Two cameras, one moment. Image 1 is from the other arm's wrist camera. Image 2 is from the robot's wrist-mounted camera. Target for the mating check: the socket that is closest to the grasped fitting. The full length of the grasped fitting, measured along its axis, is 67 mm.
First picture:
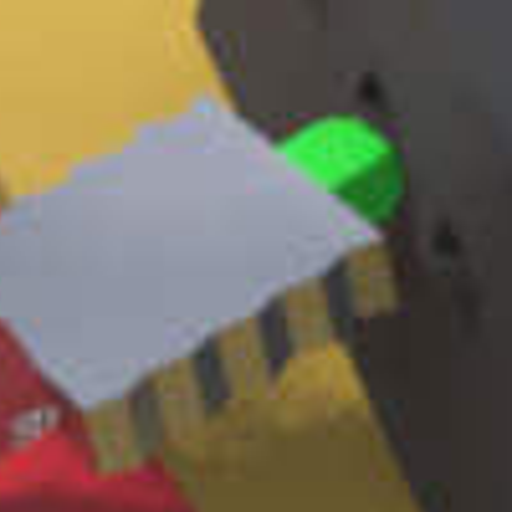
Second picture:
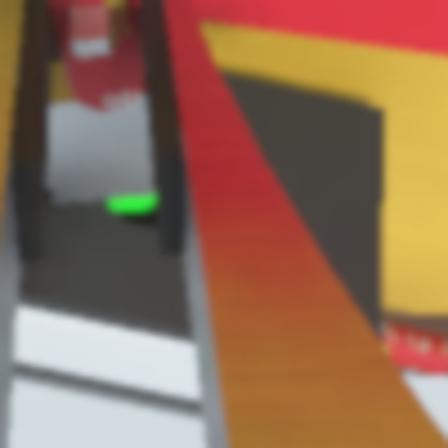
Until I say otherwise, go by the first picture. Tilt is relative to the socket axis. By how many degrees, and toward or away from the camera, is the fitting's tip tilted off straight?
4 degrees, away from the camera.
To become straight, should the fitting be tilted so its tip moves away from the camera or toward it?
It should be tilted so its tip moves toward the camera.
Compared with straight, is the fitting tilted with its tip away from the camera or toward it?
It's tilted with its tip away from the camera.
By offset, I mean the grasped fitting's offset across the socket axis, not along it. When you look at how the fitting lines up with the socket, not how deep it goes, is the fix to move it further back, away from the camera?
Yes
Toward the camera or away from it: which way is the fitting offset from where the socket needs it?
Toward
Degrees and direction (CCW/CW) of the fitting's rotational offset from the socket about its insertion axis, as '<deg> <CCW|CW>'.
11 CCW
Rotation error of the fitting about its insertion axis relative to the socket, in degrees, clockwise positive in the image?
-11
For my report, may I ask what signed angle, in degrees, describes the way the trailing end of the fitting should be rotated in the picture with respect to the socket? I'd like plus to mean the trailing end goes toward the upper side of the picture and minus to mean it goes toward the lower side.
+21°
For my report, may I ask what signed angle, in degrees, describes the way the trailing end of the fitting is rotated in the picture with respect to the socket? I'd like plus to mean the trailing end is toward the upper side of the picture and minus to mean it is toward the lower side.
-21°
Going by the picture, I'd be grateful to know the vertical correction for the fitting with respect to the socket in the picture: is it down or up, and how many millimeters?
Up, 2.0 mm
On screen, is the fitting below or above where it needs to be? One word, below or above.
below
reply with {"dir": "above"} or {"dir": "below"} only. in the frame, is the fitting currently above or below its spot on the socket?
{"dir": "below"}
